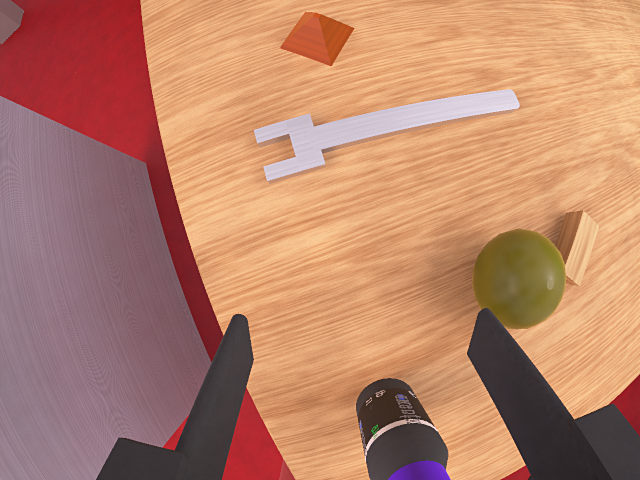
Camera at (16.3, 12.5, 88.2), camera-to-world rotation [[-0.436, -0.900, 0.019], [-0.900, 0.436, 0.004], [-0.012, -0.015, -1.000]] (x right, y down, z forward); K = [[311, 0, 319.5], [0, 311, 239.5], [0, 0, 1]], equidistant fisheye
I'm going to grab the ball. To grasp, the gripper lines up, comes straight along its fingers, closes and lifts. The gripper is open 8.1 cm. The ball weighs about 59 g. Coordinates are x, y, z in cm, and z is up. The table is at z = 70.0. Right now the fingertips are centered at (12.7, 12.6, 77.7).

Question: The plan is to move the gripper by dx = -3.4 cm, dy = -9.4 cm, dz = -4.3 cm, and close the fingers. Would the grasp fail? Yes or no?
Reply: No

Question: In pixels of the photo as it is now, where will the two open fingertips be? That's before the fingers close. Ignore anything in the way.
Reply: (467, 288) and (573, 280)
